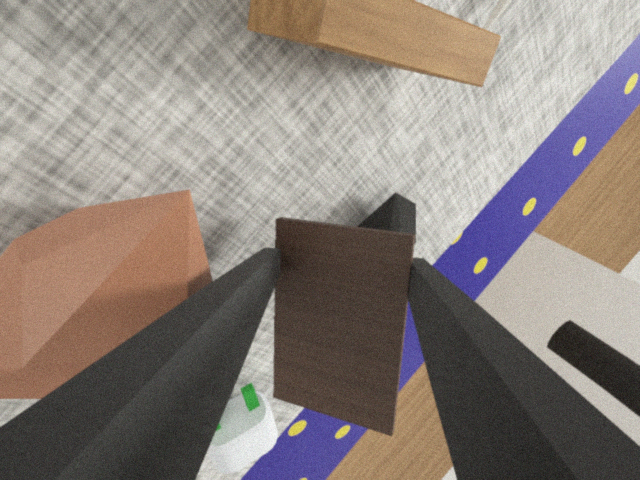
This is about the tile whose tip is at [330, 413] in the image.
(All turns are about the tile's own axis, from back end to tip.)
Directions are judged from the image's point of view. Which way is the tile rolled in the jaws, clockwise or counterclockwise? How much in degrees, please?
Clockwise, 18°

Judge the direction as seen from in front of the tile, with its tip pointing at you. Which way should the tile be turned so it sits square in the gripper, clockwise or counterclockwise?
Clockwise

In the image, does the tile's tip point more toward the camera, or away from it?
Away

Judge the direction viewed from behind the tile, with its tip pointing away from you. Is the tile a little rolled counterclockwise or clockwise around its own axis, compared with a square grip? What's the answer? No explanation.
Clockwise
